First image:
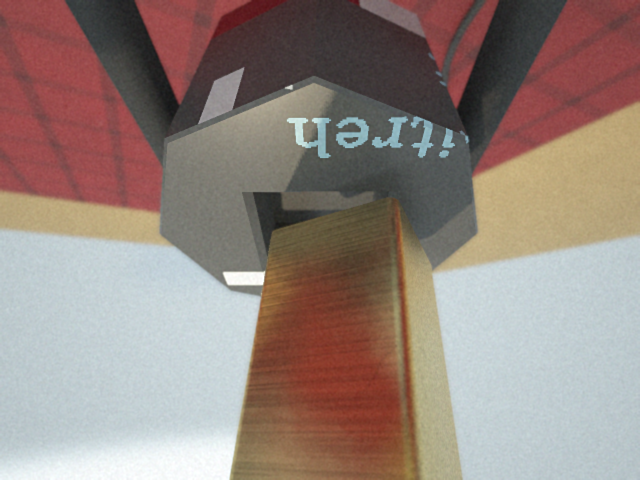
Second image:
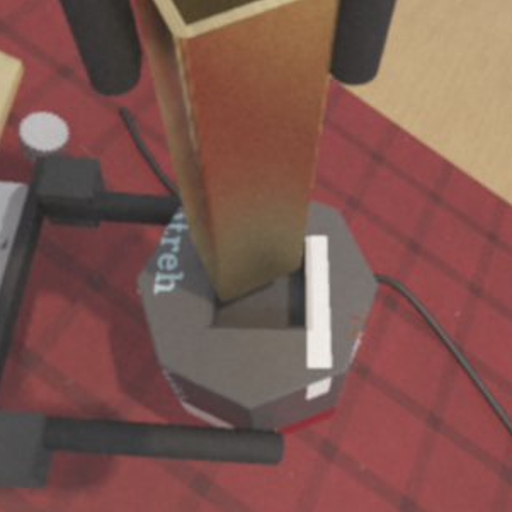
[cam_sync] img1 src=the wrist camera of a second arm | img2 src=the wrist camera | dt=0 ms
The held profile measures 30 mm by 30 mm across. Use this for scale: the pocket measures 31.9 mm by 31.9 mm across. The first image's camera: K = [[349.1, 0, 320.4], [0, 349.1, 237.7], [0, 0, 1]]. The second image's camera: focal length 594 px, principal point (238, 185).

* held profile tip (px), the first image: (355, 251)
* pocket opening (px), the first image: (321, 240)
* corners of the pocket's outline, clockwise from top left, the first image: (251, 197), (389, 197), (374, 272), (269, 272)
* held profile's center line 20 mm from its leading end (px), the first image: (354, 332)
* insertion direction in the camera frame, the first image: [0.00, -0.79, 0.62]
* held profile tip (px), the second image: (244, 247)
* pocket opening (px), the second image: (260, 279)
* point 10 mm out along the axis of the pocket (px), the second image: (259, 266)
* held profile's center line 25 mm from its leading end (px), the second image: (242, 213)
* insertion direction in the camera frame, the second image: [0.07, 0.55, 0.83]
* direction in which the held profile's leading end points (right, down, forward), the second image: [0.03, 0.50, 0.86]
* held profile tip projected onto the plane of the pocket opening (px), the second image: (245, 257)
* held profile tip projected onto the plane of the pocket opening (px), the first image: (353, 226)
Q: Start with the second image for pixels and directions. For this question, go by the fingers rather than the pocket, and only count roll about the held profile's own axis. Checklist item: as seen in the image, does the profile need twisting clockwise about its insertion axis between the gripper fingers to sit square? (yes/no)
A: Yes
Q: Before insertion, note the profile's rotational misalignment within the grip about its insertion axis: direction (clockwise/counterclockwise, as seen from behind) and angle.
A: Counterclockwise, 23°
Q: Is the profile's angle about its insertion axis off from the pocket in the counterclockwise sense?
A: Yes.
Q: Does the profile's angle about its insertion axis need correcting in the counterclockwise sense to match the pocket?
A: No.
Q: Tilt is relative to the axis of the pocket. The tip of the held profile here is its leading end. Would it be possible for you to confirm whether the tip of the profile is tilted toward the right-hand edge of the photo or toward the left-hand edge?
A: It is tilted toward the left-hand edge.
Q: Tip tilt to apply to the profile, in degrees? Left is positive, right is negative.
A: -2°
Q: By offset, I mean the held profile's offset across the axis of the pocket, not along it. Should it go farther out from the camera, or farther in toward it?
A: Farther in toward the camera, 8.9 mm.
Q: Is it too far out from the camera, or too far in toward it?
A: Too far out from the camera, 8.9 mm.
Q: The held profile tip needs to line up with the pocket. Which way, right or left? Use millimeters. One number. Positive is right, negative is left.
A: 4.4
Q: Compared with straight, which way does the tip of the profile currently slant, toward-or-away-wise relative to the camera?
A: Away from the camera
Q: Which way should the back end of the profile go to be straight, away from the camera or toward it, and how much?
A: Away from the camera, 3 degrees.
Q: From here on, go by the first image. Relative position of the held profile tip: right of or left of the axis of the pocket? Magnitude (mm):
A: 8.4 mm right
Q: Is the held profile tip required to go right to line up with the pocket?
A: no
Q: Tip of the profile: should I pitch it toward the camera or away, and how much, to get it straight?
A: Away, 2°
